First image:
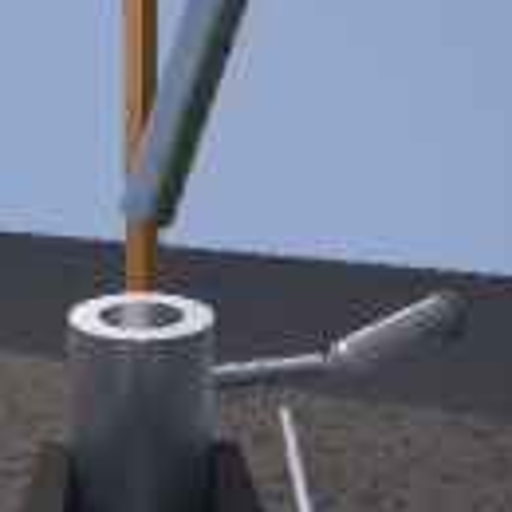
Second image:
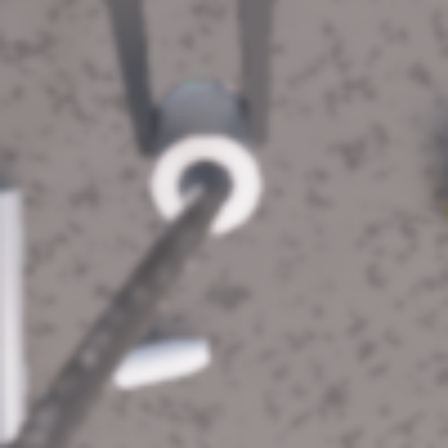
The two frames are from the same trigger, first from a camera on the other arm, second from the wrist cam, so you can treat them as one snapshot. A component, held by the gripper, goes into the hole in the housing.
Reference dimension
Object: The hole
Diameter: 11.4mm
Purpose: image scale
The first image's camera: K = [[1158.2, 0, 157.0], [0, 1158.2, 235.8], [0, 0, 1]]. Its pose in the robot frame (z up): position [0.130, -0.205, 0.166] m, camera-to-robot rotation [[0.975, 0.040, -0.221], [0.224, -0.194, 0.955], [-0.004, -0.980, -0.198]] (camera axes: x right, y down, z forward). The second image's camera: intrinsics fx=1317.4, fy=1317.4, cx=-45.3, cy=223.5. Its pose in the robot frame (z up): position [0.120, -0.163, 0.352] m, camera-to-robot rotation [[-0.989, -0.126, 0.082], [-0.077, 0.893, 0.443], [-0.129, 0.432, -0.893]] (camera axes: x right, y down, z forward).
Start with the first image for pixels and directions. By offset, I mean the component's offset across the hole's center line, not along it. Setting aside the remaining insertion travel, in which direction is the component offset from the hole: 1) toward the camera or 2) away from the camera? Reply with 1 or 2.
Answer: 1
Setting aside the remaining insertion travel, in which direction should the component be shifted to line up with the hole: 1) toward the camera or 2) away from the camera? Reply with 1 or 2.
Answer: 2
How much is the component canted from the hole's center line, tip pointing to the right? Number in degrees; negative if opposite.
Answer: -18
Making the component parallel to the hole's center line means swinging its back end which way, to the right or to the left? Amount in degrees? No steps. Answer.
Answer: left, 18°
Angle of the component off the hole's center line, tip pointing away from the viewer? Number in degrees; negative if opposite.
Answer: -2
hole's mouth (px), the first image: [141, 315]
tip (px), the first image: [144, 218]
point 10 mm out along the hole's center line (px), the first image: [141, 240]
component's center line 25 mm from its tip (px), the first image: [209, 24]
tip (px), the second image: [204, 205]
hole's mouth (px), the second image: [205, 185]
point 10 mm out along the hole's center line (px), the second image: [207, 205]
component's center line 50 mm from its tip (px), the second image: [107, 346]
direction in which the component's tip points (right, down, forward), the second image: [0.43, -0.42, 0.80]
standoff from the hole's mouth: 13 mm
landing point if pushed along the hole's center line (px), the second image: [202, 178]
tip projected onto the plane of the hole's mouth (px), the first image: [144, 318]
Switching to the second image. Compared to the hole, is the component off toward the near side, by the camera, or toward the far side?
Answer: Toward the near side, 1 mm.
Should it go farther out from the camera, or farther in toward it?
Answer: Farther out from the camera, 1 mm.
